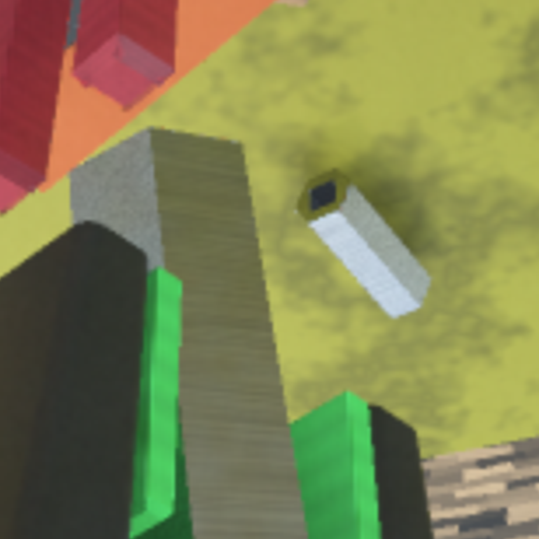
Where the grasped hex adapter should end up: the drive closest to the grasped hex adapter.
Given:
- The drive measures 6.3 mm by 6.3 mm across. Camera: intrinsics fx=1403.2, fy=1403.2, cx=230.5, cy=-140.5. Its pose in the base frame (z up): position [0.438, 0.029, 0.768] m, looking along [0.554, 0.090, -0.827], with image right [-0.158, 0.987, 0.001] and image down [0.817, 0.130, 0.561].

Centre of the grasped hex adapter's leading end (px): (161, 182)
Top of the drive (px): (122, 83)
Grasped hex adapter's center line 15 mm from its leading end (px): (182, 364)
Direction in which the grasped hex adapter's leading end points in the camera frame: [-0.13, -0.67, 0.73]
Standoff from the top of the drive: 9.7 mm
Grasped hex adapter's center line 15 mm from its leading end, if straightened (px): (152, 347)
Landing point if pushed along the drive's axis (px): (166, 93)
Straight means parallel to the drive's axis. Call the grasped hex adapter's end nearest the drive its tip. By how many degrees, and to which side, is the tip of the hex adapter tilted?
8° to the left
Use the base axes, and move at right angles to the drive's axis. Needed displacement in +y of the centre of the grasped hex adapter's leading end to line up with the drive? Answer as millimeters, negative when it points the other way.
-3.7
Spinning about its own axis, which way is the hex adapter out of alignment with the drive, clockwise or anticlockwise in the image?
It's out anticlockwise.
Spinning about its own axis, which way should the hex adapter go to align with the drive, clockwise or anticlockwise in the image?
It should go clockwise.
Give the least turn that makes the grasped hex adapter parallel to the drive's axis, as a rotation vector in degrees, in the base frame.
[9, -7, 0]
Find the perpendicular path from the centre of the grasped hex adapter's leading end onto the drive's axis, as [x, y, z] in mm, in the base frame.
[-0.6, -3.7, 0.0]
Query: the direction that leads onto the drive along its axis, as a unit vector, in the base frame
[0.00, 0.00, -1.00]
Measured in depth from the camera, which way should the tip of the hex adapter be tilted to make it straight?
Away from the camera
